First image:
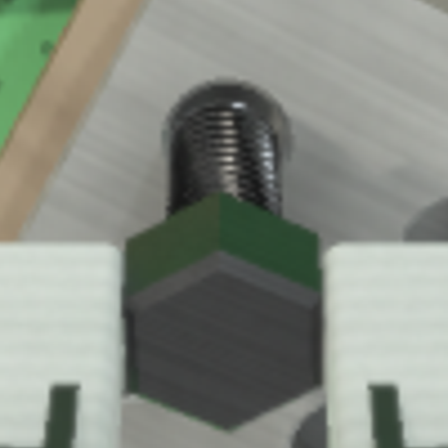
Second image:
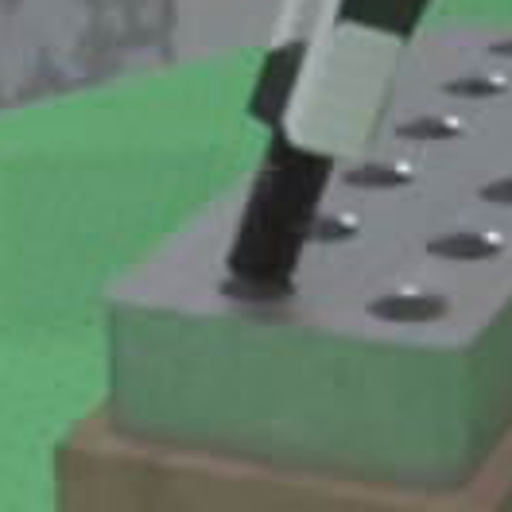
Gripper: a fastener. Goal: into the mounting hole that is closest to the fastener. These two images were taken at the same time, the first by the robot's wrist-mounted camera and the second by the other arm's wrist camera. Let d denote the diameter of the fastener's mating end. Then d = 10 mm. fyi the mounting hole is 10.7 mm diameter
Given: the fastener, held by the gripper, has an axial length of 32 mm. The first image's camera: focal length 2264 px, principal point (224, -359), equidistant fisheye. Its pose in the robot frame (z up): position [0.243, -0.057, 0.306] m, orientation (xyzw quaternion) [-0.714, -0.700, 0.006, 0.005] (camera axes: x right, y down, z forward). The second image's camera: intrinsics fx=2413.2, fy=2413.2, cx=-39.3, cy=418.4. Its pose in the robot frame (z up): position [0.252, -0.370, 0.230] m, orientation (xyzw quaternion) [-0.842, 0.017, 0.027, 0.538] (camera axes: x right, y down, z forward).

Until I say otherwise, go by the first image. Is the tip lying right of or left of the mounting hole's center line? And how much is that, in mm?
0.2 mm left

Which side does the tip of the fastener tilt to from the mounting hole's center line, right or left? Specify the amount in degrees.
0.1° left

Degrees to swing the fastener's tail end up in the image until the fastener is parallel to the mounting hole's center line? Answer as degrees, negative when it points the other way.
19.0

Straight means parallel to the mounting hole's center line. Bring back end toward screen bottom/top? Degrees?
Toward screen top, 19.0°
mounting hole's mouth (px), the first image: (227, 143)
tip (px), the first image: (224, 145)
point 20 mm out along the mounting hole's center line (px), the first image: (226, 192)
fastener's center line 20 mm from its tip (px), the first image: (224, 269)
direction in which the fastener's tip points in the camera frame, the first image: [0.00, -0.31, 0.95]
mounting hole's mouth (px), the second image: (258, 285)
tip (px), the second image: (257, 275)
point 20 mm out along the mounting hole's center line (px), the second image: (256, 148)
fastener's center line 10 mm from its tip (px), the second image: (280, 209)
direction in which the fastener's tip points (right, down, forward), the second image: [-0.26, 0.87, 0.41]
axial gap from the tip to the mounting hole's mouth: 1.6 mm
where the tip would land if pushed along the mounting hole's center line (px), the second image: (257, 285)
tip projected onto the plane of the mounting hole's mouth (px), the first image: (224, 141)
